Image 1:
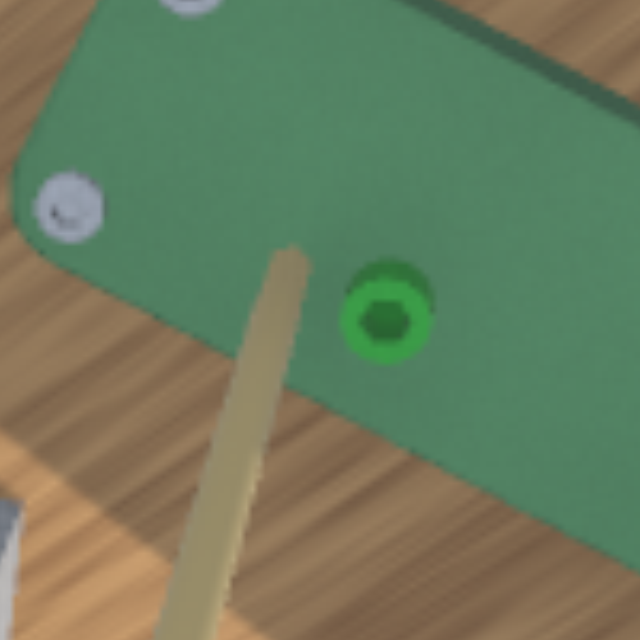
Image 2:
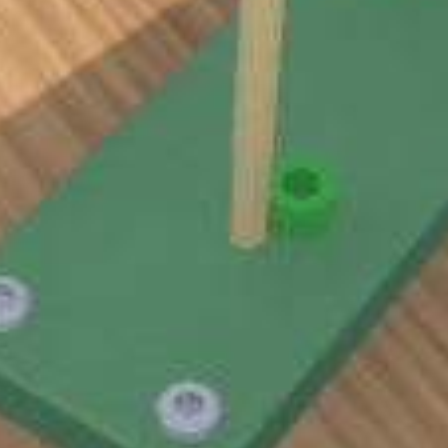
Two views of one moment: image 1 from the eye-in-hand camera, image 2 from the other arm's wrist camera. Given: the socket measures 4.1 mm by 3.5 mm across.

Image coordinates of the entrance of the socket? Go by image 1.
(385, 321)
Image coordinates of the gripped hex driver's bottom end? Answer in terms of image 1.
(289, 266)
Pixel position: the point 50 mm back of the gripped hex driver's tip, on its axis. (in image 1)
(211, 543)
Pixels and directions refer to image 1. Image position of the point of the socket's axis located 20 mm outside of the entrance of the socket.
(366, 423)
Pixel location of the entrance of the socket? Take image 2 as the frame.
(300, 183)
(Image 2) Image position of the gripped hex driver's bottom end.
(246, 236)
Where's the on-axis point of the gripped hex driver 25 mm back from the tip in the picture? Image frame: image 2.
(260, 28)
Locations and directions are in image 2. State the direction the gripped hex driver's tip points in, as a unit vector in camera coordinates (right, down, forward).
[-0.02, 0.78, 0.63]
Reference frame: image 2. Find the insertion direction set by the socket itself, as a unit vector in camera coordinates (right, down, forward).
[-0.02, 0.78, 0.63]
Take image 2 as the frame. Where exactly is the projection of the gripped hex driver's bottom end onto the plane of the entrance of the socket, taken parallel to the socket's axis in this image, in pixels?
(246, 237)
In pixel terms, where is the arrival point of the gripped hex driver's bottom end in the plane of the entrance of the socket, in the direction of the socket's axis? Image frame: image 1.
(290, 265)
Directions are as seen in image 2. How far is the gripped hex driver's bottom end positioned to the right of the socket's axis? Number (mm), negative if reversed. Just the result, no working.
-5
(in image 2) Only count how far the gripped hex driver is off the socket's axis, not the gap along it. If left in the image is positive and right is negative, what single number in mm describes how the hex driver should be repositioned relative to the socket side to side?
-5 mm
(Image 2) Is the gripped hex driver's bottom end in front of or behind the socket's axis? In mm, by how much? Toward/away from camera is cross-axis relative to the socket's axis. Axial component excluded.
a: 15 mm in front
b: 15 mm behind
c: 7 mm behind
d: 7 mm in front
d
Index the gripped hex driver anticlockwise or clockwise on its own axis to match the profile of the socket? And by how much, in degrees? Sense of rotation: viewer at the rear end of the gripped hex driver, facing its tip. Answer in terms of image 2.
Hard to tell from this view: probably between 30.0 degrees clockwise and 2.0 degrees anticlockwise. A closer look or another angle would help.
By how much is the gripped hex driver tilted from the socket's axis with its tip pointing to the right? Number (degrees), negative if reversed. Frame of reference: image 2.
0.0
